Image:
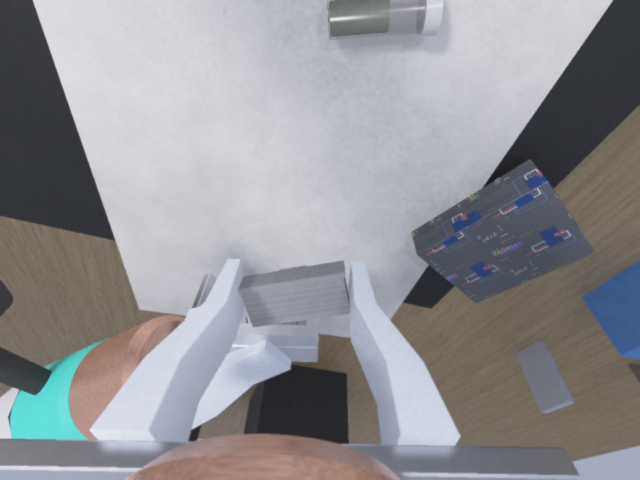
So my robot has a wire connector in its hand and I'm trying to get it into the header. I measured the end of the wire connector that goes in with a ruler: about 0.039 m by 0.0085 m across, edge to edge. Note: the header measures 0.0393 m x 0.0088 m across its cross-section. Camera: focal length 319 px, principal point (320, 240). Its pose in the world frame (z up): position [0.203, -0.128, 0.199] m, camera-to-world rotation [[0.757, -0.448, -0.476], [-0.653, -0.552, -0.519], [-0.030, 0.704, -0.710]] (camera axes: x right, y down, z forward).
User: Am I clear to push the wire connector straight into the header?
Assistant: No. Swing the wire connector's back end 10.2 deg right and 17.0 deg toward the camera, pivoting on its leading end. Move the wire connector 16 mm left and 16 mm away from the camera. Then guide it straight in.
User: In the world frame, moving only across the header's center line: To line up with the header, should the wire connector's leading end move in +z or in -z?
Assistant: -z
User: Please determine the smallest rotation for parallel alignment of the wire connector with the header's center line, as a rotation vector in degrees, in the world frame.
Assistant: [10, -11, -13]
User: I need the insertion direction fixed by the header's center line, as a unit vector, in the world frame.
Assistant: [-0.67, -0.74, 0.08]
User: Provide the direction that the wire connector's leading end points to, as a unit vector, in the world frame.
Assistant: [-0.45, -0.83, 0.32]
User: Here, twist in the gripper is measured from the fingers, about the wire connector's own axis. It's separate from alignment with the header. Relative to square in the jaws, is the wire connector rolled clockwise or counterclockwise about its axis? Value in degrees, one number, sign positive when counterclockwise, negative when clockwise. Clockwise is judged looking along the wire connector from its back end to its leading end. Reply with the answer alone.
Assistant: -1.1
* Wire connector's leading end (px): (302, 314)
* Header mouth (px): (264, 316)
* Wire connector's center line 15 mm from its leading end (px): (293, 283)
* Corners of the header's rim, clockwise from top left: (225, 307), (307, 309), (306, 325), (220, 322)
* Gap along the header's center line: 19 mm
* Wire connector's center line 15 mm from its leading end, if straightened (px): (301, 289)
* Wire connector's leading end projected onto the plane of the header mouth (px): (302, 341)
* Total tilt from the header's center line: 19.8 deg
